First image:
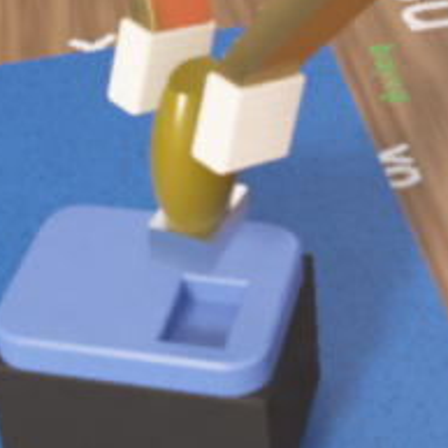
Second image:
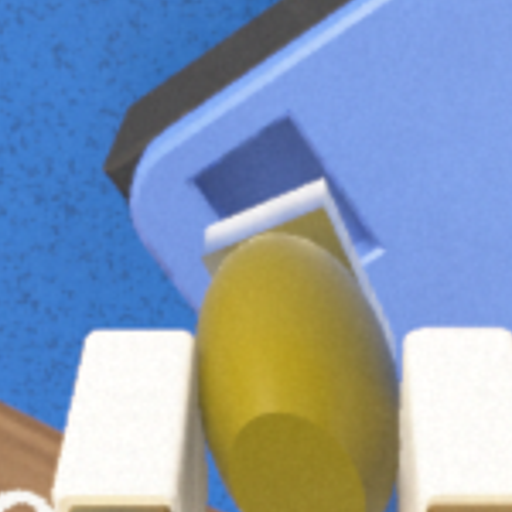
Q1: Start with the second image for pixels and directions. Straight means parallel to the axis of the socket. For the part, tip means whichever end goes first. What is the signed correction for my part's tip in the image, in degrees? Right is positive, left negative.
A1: -4°

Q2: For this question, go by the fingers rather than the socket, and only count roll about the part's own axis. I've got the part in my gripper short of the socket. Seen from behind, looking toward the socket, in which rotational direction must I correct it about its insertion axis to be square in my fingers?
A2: Clockwise

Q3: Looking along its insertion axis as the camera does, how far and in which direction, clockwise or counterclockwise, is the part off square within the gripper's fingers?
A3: It's 23° counterclockwise off square in the fingers.

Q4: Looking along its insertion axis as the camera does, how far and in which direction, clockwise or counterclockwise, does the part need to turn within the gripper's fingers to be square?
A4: It needs to turn 23° clockwise in the fingers.

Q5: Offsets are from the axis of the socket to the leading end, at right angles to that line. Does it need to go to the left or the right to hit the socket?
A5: left

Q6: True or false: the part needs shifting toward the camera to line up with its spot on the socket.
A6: True

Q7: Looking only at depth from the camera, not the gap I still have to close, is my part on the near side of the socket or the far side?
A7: It's on the far side.

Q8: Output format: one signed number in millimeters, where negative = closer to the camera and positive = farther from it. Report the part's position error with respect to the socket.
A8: 1.8

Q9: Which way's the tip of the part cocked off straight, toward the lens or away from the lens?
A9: Toward

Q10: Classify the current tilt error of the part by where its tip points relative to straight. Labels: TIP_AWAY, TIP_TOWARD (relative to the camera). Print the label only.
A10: TIP_TOWARD

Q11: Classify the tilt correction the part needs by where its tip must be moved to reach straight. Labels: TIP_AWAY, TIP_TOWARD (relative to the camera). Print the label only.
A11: TIP_AWAY

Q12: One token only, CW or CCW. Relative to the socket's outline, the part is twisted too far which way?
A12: CW

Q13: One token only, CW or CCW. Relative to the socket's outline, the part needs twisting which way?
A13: CCW
